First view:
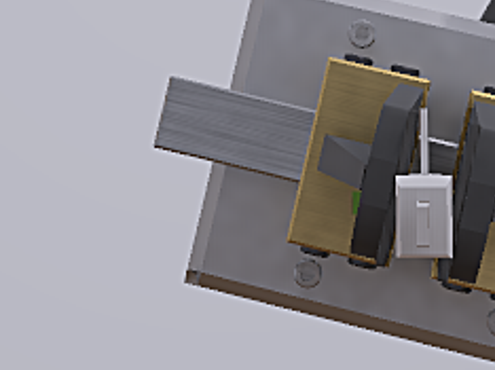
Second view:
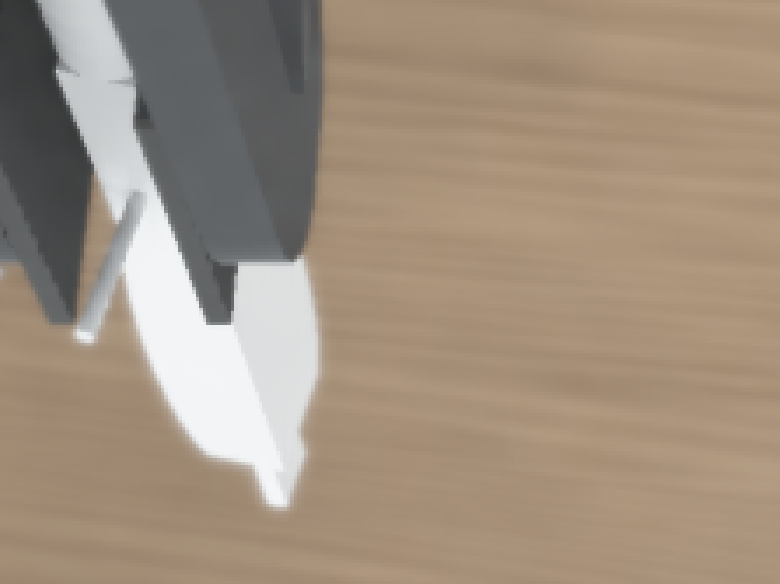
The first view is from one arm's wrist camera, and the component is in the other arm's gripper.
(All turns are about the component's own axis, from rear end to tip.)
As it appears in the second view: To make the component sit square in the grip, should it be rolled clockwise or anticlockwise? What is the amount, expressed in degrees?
Anticlockwise, 14°
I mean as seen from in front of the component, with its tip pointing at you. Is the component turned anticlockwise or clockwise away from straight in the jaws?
Anticlockwise
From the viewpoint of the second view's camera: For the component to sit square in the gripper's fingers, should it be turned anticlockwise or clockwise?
Anticlockwise
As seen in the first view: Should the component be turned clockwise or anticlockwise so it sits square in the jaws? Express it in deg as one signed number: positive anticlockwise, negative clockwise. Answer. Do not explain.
-14
